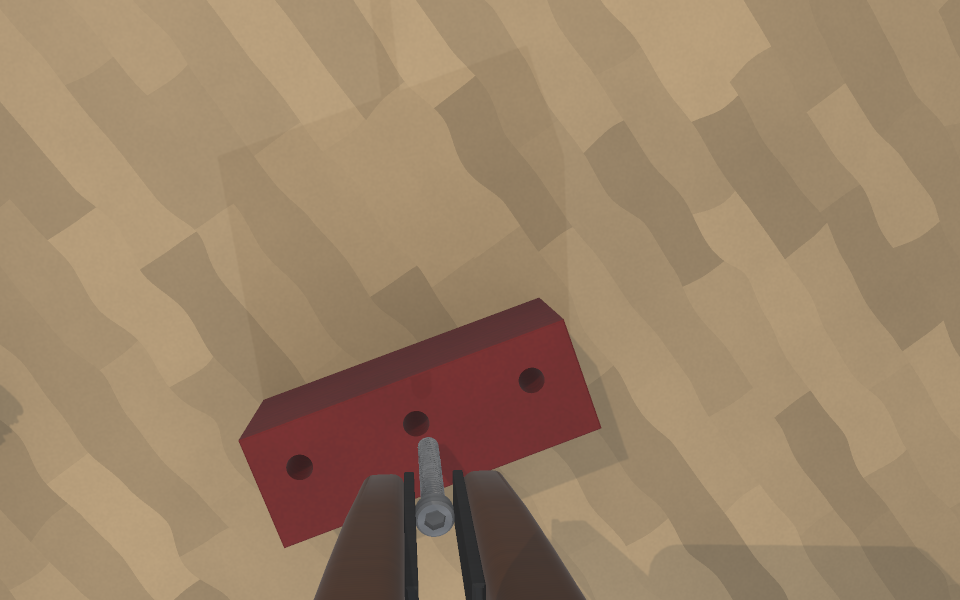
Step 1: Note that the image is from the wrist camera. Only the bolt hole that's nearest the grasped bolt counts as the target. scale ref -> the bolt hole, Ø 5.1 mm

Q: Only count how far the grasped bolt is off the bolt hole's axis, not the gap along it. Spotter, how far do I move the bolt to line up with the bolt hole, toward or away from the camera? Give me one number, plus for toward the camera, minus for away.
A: +3.0 mm
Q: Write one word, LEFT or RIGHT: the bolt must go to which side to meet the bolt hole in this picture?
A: LEFT
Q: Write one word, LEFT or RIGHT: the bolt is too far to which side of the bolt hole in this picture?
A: RIGHT
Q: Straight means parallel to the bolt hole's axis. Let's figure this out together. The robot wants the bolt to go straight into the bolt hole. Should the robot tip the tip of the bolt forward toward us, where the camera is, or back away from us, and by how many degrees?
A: Back away from us, 5.9 degrees.
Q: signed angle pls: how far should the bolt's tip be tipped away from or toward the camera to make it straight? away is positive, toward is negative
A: +5.9°
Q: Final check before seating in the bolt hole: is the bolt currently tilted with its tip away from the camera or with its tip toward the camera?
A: It is tilted with its tip 5.9° toward the camera.
